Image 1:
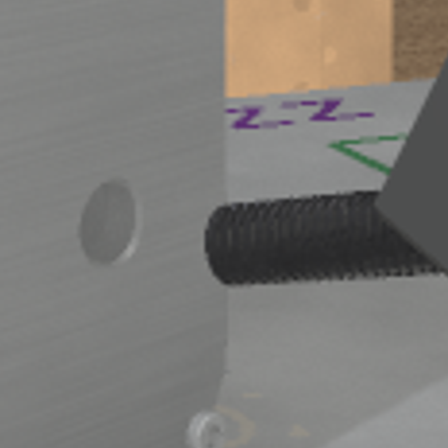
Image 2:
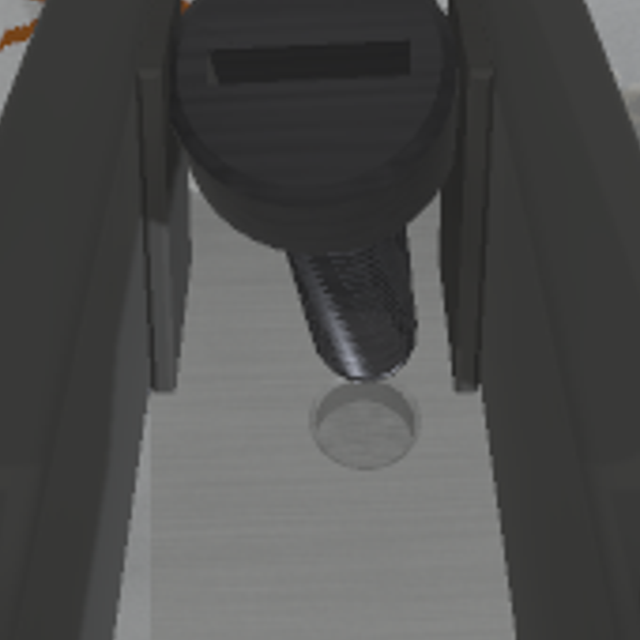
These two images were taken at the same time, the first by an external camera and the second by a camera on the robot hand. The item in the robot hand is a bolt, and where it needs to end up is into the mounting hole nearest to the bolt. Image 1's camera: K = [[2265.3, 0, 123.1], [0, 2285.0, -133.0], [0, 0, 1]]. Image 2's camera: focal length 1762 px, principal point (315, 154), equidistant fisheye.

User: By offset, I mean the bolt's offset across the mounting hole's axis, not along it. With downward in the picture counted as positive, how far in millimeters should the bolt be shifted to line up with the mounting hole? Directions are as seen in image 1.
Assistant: +0.7 mm
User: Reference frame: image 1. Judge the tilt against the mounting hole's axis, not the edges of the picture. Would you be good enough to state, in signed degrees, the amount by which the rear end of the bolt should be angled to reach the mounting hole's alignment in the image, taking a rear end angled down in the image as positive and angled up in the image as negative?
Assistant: +14°
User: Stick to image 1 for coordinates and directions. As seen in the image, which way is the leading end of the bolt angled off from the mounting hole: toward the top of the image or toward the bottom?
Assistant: bottom
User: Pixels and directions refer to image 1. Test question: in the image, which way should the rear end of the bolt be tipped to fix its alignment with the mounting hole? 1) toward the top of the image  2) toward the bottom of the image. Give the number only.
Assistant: 2
